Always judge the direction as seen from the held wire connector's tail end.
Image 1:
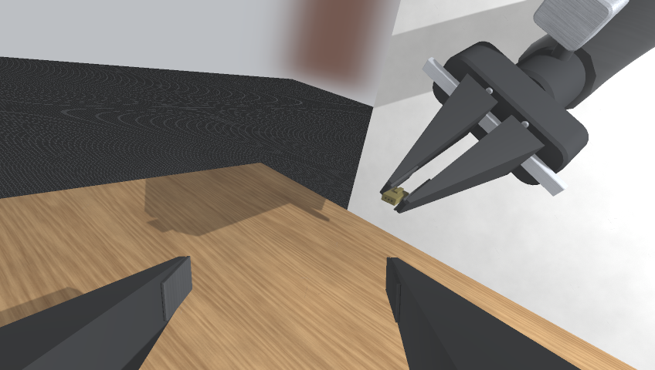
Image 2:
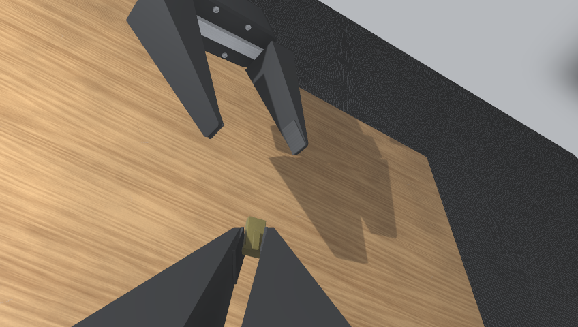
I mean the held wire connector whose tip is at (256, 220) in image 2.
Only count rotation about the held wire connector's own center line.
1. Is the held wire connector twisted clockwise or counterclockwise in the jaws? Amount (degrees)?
clockwise, 24 degrees
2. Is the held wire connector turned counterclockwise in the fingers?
no
